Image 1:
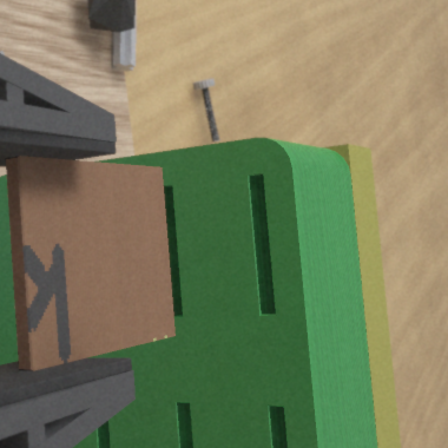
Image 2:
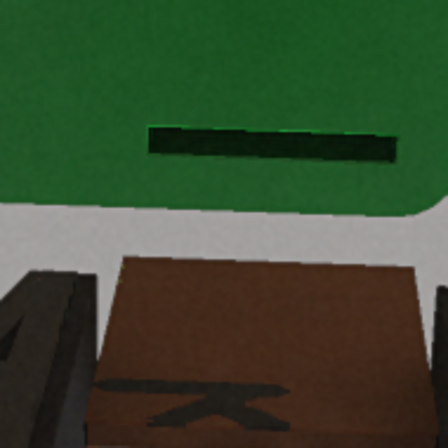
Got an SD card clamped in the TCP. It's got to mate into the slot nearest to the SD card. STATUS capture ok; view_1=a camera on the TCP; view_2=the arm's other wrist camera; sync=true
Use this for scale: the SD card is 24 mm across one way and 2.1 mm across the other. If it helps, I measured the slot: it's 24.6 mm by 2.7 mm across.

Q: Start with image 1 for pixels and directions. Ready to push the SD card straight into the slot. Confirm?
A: Yes. It's lined up and straight, so push it straight in.
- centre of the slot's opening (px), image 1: (261, 244)
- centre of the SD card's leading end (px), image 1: (163, 251)
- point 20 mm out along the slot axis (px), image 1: (208, 248)
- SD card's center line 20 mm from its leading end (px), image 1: (81, 257)
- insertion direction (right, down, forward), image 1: [0.55, 0.04, 0.83]
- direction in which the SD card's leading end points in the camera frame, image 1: [0.55, 0.03, 0.84]
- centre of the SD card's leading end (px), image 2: (268, 272)
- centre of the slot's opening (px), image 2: (272, 145)
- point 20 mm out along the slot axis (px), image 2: (270, 211)
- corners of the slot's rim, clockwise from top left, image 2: (148, 127), (397, 136), (395, 163), (147, 154)
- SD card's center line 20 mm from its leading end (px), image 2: (264, 370)
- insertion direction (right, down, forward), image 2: [0.00, -0.46, 0.89]
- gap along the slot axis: 35 mm
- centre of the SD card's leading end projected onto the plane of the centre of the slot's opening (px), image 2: (272, 147)
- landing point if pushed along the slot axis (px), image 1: (262, 244)
